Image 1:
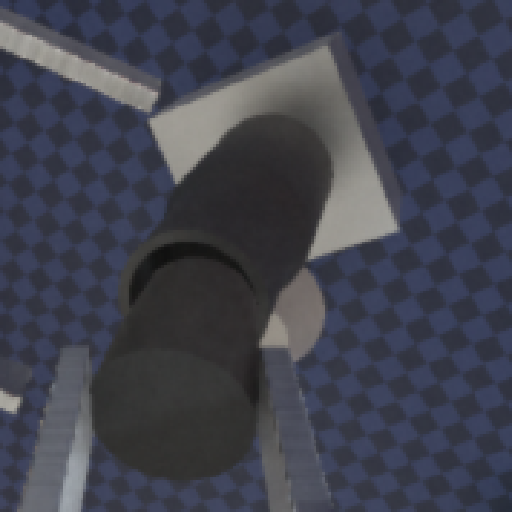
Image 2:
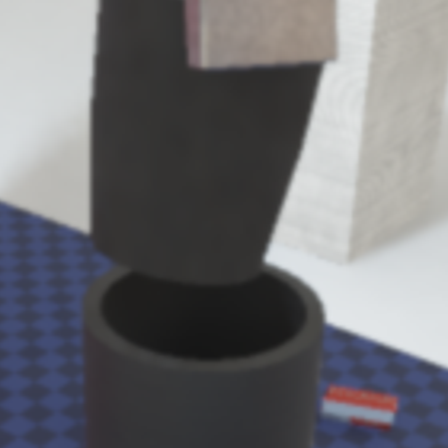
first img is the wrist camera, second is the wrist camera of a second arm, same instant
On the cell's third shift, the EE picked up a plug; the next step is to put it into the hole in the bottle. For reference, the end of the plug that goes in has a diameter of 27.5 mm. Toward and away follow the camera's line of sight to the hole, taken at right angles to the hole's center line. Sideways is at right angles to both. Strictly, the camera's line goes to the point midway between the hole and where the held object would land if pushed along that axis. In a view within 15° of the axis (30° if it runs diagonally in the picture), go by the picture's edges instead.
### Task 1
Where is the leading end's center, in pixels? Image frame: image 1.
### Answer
(200, 306)

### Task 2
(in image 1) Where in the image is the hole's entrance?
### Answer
(191, 303)

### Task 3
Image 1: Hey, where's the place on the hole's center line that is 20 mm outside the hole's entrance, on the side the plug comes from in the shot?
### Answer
(166, 345)

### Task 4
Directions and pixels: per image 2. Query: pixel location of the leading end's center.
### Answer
(177, 251)

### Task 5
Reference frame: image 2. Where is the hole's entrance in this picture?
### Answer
(204, 306)

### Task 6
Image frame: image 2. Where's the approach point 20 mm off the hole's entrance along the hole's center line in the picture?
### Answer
(209, 167)

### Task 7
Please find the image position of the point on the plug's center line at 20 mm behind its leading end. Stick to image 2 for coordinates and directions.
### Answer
(202, 102)

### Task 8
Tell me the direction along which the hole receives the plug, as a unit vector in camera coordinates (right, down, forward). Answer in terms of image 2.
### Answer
[-0.08, 0.83, 0.56]

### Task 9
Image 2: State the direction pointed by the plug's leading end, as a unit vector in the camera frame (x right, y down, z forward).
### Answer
[-0.20, 0.89, 0.42]

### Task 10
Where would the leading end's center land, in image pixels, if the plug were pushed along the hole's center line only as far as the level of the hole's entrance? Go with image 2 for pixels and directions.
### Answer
(176, 297)

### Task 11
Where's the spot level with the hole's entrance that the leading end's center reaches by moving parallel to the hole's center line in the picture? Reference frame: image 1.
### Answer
(207, 293)

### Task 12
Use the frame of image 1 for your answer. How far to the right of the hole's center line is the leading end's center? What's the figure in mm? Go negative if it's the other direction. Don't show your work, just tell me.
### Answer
+1.7

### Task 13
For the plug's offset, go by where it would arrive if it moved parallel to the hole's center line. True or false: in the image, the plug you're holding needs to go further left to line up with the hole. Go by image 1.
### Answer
True

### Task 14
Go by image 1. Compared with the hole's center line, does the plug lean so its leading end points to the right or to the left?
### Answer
left

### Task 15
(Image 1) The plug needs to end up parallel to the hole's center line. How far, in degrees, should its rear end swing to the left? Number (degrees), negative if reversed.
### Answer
+9

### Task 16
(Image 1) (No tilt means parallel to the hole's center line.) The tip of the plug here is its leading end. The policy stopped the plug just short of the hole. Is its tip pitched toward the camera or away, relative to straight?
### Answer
Its tip is pitched toward the camera.

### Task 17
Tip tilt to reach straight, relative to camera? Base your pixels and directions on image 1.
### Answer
7° away from the camera.

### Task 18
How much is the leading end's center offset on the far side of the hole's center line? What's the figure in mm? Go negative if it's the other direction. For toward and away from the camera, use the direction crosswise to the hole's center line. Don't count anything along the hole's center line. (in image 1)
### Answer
-4.1

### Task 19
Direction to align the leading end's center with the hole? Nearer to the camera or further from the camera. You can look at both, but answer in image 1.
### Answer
further
